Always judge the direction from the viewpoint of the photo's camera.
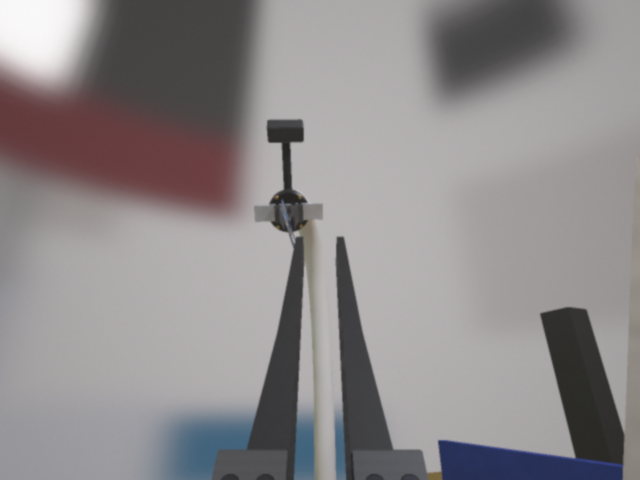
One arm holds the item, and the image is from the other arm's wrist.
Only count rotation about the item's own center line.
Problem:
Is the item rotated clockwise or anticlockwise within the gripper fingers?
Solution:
Anticlockwise
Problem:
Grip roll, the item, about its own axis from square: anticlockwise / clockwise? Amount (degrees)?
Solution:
Anticlockwise, 16°
